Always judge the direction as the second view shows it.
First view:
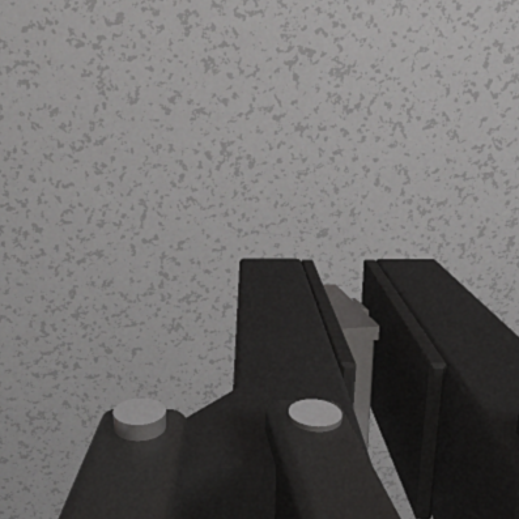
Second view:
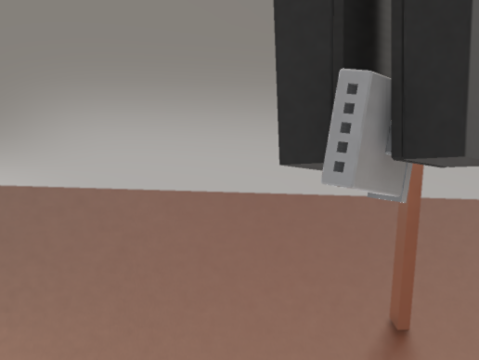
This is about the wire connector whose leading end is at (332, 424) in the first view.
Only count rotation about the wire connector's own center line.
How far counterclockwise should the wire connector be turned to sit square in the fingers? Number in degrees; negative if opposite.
9
